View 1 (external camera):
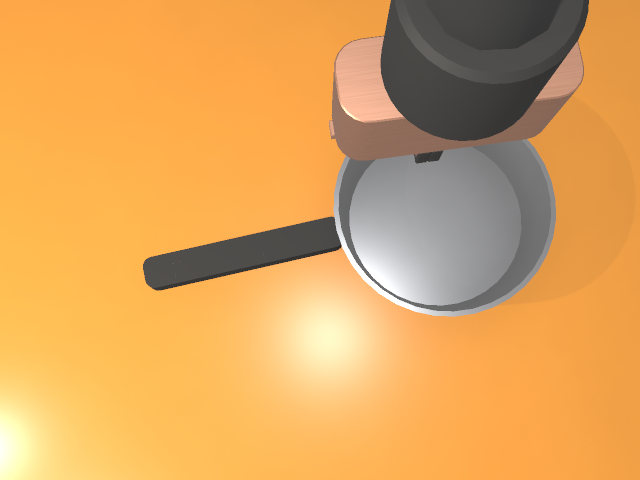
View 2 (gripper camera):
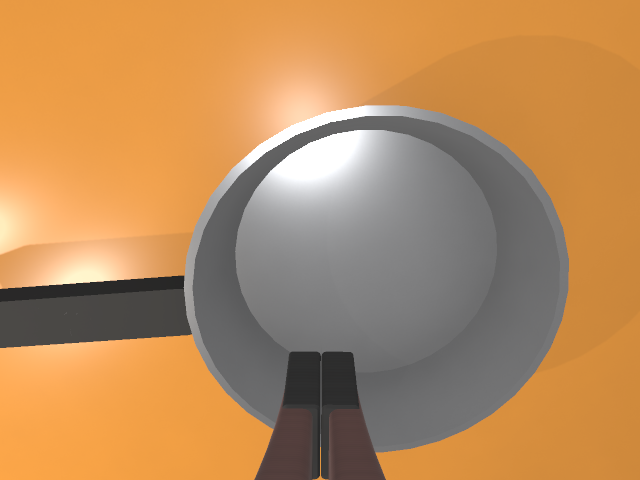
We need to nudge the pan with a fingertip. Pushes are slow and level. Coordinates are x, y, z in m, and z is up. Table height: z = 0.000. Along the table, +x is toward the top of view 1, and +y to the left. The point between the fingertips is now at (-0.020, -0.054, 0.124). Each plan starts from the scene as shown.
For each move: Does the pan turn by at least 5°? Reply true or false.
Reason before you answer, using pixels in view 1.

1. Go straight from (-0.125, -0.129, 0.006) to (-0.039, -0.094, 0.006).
Center of mass: (425, 218)
Path: (509, 338) to (456, 222)
Looking along the push, its line passes 0.022 m right of the center of mass.
Pushing on the right turns it counterclockwise.
Answer: true

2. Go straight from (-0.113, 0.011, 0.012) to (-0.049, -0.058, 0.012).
Center of mass: (425, 218)
Path: (315, 321) to (409, 234)
The line of the push goes through the center of mass.
That leaves almost no lever to turn it.
Answer: false

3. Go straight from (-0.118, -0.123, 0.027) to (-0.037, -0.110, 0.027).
Center of mass: (425, 218)
Path: (507, 326) to (483, 212)
Looking along the push, its line passes 0.041 m right of the center of mass.
Pushing on the right turns it counterclockwise.
Answer: true

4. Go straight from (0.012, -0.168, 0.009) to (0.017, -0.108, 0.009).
Center of mass: (425, 218)
Path: (553, 156) to (472, 149)
Looking along the push, its line passes 0.058 m right of the center of mass.
Pushing on the right turns it counterclockwise.
Answer: true
